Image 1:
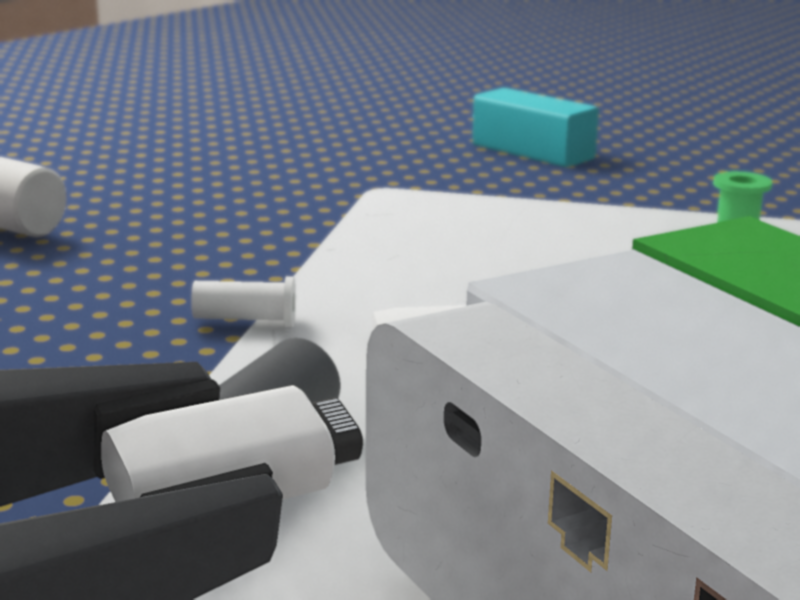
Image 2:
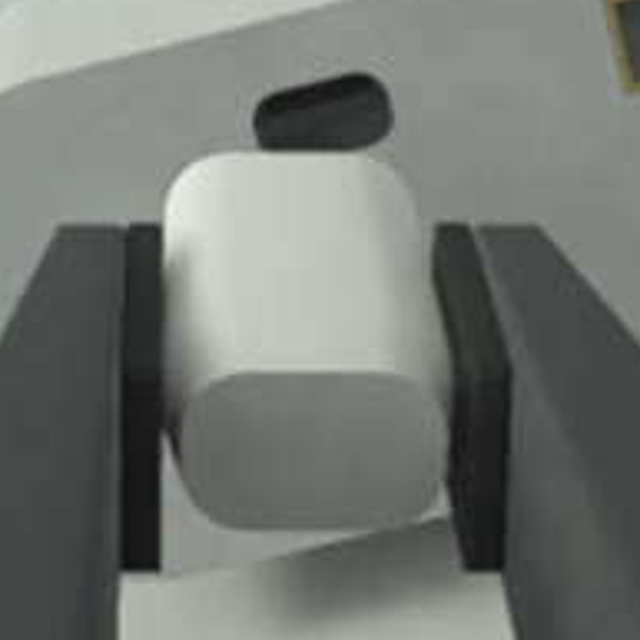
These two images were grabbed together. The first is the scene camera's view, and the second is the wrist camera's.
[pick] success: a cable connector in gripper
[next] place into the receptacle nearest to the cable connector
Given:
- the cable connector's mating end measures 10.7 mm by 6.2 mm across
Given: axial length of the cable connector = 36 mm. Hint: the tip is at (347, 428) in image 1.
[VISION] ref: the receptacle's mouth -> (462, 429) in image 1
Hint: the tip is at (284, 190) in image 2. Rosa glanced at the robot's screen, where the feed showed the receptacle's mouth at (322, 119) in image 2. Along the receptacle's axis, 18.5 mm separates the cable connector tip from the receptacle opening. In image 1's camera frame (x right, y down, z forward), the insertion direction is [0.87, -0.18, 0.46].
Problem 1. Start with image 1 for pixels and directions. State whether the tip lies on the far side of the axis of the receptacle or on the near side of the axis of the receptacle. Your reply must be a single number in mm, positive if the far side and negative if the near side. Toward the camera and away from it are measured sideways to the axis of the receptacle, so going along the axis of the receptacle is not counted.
1.0

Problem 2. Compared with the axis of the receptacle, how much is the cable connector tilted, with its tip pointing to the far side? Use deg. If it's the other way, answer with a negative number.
1

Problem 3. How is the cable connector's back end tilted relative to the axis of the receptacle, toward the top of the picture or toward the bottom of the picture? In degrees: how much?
1° up

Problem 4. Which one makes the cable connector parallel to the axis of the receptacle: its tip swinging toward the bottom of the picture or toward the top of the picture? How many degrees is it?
1° up

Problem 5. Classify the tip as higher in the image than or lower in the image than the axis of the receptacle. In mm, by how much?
4.5 mm higher

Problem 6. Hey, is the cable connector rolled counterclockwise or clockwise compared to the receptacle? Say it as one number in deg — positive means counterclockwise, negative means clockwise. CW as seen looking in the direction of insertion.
-15
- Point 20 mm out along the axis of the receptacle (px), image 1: (348, 458)
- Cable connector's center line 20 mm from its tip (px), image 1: (223, 455)
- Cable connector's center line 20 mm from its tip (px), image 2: (299, 321)
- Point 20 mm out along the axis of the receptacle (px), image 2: (342, 230)
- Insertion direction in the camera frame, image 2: [0.00, -0.25, 0.97]
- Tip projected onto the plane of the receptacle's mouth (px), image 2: (273, 91)
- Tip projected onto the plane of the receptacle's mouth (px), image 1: (451, 402)

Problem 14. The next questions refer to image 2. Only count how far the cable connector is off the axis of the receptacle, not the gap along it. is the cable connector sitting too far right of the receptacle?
no

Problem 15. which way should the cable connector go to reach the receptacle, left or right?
right
